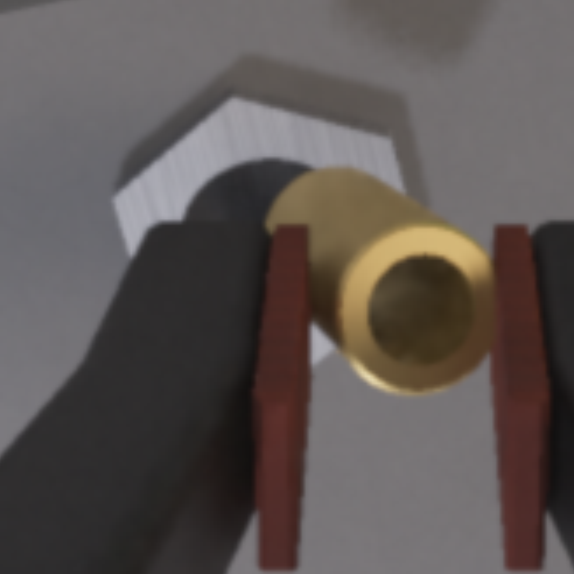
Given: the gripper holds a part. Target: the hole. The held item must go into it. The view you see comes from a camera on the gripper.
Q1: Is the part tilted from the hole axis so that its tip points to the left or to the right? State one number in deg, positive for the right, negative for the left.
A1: -11.8
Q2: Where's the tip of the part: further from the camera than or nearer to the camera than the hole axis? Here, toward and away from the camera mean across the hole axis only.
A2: Nearer
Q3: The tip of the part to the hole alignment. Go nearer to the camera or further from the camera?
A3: Further
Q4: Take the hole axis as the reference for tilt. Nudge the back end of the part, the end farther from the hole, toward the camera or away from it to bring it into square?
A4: Away from it
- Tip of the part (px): (336, 239)
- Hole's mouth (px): (270, 238)
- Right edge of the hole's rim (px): (361, 235)
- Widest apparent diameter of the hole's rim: 182 px
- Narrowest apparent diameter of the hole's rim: 156 px
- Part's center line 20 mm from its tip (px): (404, 295)
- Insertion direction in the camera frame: [-0.05, -0.37, 0.93]
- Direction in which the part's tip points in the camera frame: [-0.25, -0.01, 0.97]
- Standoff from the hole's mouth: 7.1 mm
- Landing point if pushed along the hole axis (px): (333, 190)
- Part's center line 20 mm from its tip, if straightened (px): (343, 401)
